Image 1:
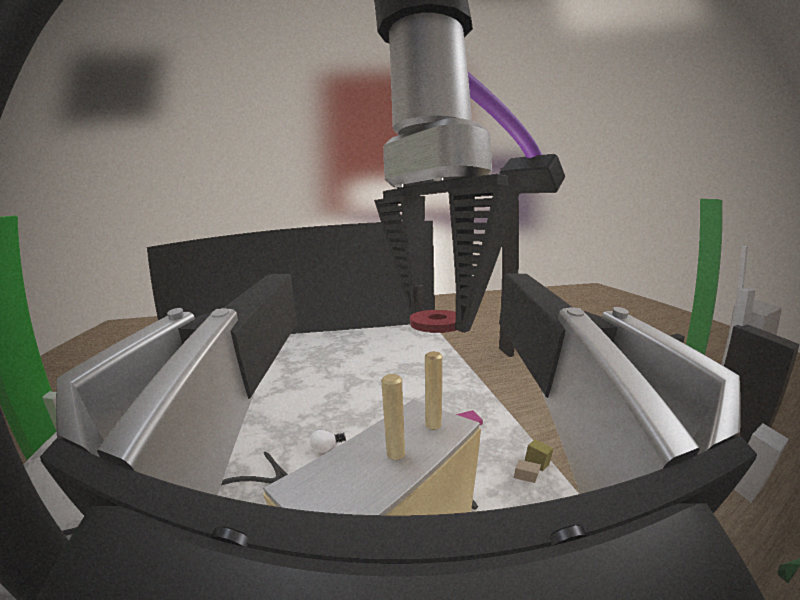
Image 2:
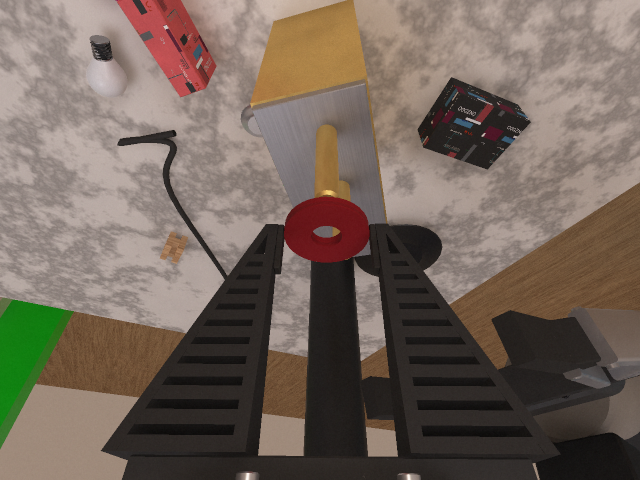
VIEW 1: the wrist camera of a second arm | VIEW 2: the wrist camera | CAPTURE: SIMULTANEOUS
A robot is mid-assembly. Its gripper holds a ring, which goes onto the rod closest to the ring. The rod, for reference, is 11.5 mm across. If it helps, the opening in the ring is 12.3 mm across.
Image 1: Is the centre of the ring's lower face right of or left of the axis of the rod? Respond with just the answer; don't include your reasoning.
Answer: Right
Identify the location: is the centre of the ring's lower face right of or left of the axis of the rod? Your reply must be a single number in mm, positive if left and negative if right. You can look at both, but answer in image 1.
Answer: -2
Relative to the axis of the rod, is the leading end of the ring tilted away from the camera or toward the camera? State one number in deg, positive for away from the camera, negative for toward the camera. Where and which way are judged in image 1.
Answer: -1
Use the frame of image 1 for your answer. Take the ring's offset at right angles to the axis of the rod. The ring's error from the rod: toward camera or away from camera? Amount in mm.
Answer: Away from camera, 2 mm.
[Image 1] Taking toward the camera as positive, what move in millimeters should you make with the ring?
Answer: 2 mm
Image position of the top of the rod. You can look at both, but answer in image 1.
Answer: (433, 353)
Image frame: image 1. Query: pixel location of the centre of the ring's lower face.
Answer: (437, 324)
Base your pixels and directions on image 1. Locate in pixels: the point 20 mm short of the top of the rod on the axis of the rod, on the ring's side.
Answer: (433, 323)
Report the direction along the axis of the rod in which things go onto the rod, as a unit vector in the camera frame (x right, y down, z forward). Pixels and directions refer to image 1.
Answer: [0.04, 0.97, 0.23]
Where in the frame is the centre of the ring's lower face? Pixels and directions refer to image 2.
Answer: (326, 227)
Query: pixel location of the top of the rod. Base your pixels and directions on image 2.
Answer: (327, 202)
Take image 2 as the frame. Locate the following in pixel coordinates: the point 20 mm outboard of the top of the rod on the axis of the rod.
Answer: (327, 235)
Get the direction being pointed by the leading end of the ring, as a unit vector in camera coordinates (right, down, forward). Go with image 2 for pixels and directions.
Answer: [0.01, -0.75, 0.66]
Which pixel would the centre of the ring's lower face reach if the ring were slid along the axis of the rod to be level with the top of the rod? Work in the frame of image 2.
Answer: (326, 196)
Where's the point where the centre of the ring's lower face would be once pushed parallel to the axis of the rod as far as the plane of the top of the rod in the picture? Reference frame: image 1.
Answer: (437, 352)
